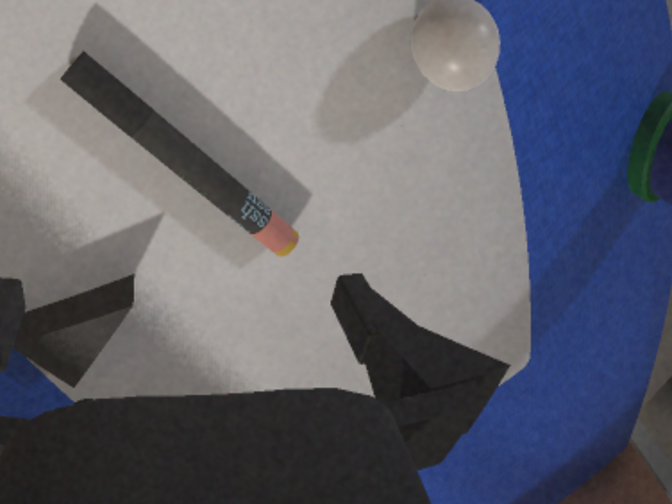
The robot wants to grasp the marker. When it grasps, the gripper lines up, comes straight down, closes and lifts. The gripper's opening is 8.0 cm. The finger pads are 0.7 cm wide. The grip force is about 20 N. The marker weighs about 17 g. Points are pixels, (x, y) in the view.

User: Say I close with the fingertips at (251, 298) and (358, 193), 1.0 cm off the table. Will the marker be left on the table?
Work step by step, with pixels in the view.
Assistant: Way in: clear.
Between the pads: nothing. They close 0.5 cm to the side of it.
Answer: Yes
